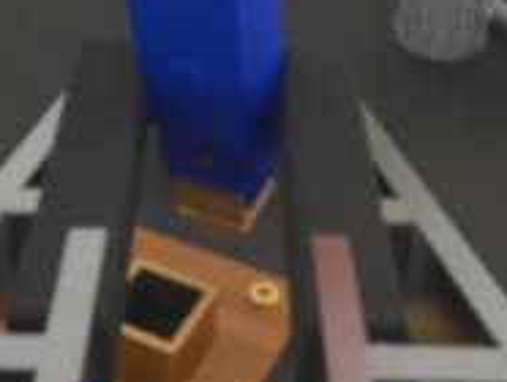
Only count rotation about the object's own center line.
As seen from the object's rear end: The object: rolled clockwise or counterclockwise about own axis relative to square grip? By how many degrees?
clockwise, 25°
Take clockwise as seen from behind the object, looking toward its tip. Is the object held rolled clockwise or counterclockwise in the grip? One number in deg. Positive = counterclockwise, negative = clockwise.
-25
